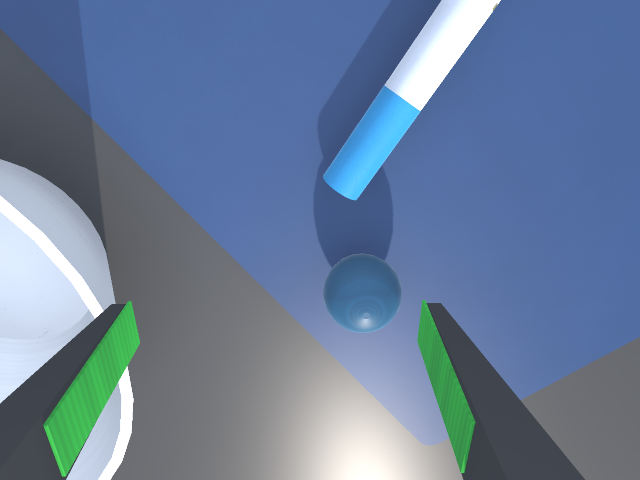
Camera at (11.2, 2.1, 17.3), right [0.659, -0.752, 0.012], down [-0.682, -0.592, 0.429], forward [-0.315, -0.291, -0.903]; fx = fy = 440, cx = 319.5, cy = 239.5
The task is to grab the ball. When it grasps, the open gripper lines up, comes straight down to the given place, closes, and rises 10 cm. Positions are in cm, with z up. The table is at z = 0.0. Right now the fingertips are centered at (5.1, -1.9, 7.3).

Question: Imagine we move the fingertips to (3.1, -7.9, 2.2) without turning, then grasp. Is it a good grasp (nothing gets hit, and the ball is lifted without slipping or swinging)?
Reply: No
